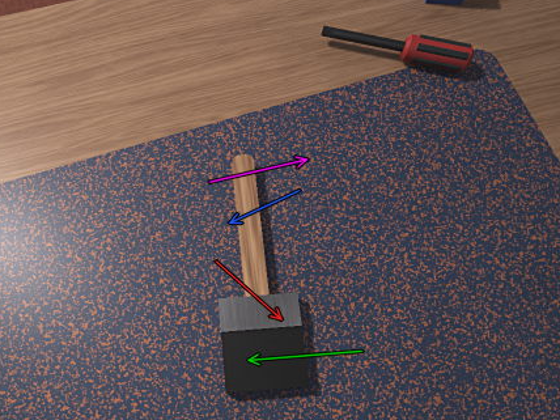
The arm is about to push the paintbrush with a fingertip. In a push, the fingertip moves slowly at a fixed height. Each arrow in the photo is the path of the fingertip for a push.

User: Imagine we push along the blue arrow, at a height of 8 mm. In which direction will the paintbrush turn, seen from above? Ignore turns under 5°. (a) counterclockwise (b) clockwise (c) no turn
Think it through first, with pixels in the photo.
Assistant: The push goes from (299, 190) to (230, 222).
In the photo, it goes mostly left.
The center of mass is at (256, 297).
The push's line passes above the center of mass.
Pushing left, above the center of mass, turns it counterclockwise.
Answer: a
